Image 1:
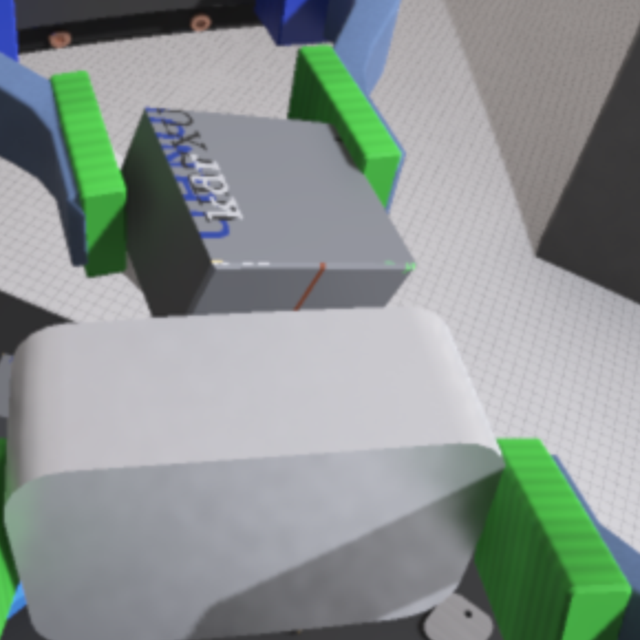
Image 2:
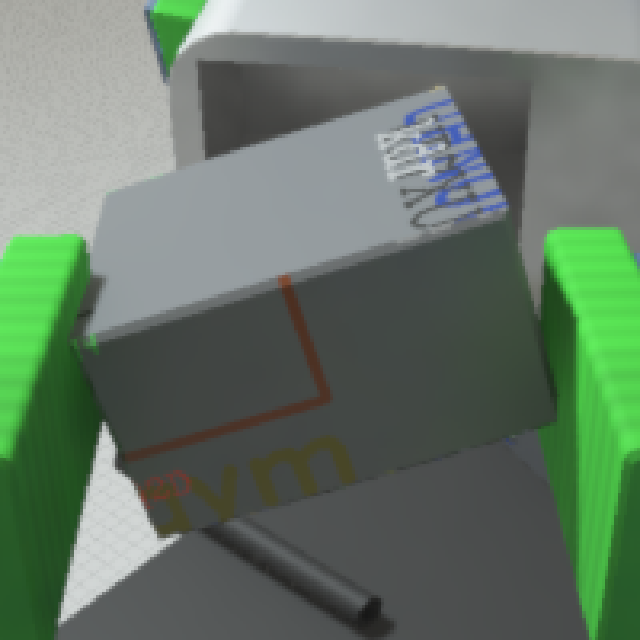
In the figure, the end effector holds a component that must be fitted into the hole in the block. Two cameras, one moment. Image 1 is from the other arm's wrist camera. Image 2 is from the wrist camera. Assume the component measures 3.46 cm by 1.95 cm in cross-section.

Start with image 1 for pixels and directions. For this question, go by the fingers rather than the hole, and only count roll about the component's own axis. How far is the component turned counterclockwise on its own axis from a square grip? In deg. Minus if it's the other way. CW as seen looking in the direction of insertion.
17
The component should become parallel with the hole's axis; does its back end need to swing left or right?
Right
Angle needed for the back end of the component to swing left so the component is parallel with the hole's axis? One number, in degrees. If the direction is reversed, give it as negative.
-9
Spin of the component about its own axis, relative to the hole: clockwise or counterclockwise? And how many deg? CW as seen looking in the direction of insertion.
Counterclockwise, 17°
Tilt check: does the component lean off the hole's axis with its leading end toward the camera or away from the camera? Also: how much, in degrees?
Away, 16°
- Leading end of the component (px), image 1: (295, 310)
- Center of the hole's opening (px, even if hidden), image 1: (287, 388)
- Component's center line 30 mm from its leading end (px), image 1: (227, 169)
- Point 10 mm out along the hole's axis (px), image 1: (275, 338)
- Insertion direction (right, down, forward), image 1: [0.14, 0.74, -0.65]
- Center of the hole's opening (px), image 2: (362, 152)
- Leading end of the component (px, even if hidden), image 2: (303, 225)
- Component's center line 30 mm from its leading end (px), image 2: (321, 368)
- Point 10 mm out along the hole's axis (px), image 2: (348, 203)
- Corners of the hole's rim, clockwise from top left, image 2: (196, 59), (532, 81), (519, 242), (209, 217)
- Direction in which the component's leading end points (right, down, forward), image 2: [-0.09, -0.39, 0.92]
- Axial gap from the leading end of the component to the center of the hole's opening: 15 mm
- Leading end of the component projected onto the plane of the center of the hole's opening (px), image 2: (328, 145)
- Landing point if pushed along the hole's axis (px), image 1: (315, 384)
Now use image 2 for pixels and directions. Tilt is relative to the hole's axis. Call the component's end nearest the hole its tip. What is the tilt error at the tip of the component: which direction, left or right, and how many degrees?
Left, 9°
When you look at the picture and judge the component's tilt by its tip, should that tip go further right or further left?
The tip should go further right.
